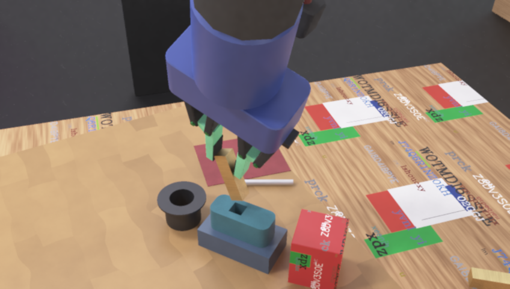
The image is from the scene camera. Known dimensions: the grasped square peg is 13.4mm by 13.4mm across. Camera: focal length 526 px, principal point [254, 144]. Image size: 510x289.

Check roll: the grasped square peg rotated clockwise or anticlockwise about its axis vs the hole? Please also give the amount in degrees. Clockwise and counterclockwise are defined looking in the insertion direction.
2 deg clockwise
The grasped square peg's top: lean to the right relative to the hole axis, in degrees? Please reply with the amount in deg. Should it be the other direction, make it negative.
-18
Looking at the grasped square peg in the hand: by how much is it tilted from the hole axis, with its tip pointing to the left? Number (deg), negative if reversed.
-18
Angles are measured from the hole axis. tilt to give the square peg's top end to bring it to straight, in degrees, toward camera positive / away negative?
+11°
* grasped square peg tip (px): [240, 196]
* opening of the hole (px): [237, 208]
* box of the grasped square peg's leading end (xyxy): [231, 192, 249, 201]
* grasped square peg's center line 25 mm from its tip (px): [232, 175]
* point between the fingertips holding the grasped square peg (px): [227, 162]
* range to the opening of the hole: 52.5 cm
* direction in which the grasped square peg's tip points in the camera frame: [0.30, 0.85, 0.43]
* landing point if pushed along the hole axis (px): [240, 208]
